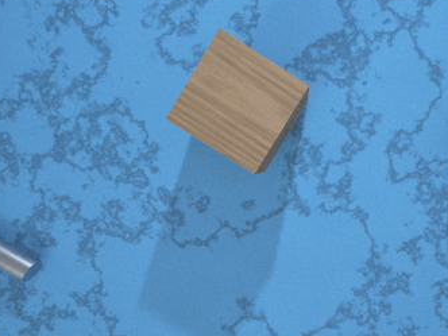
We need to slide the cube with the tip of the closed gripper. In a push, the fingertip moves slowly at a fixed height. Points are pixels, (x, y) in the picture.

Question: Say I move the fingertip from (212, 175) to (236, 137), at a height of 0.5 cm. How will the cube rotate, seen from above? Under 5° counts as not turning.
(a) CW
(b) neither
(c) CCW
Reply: b
